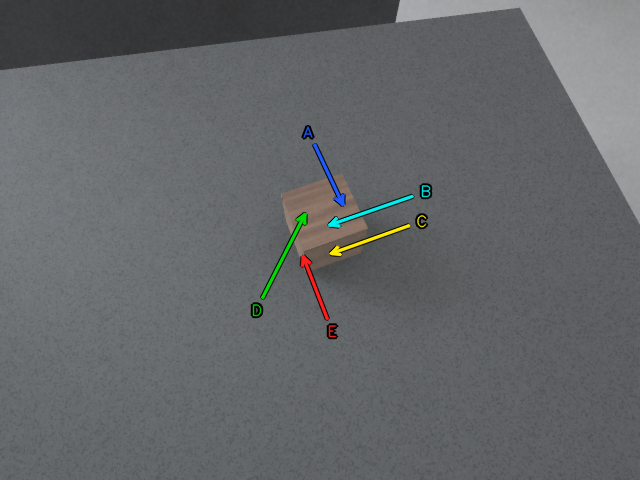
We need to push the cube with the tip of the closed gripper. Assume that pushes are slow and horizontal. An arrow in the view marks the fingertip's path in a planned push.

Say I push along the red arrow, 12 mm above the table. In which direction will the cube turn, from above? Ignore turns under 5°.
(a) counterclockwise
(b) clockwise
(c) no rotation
b
